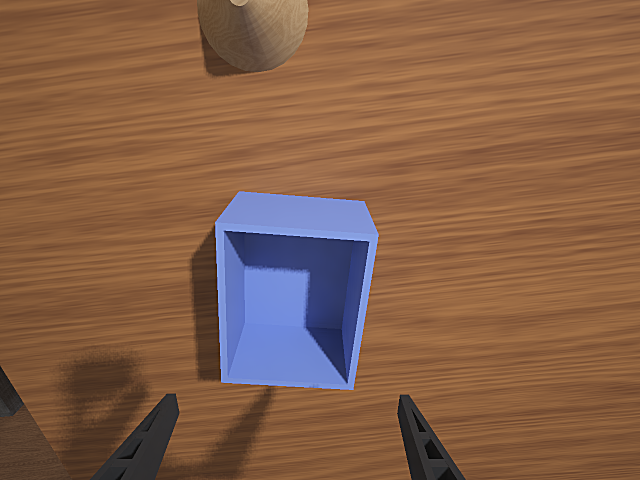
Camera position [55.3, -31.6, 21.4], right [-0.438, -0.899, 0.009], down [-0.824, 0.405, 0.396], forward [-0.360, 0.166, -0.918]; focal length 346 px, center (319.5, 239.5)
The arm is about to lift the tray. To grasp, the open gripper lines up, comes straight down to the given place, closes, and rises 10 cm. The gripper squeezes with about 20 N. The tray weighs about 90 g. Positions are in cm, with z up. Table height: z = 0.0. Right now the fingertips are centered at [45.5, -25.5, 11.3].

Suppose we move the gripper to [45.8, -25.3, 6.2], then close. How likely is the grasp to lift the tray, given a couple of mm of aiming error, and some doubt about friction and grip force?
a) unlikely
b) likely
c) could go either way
a

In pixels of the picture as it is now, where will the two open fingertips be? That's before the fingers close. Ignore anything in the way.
[206, 321] and [372, 322]

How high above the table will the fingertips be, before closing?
6.2 cm
